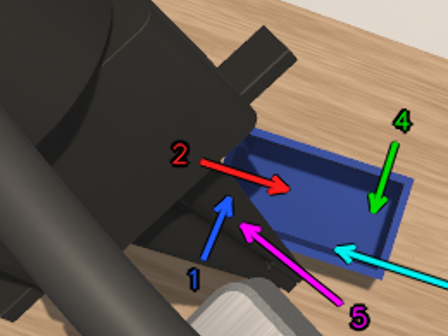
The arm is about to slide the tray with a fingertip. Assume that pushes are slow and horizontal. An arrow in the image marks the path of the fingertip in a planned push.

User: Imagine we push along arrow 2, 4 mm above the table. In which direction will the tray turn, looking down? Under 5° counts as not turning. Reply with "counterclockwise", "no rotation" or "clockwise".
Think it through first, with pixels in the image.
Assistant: The push goes from [202, 162] to [285, 189].
In the image, it goes mostly right.
The center of mass is at [313, 200].
The push's line passes through the center of mass.
Pushing right, through the center of mass, slides it with almost no turn.
Answer: no rotation
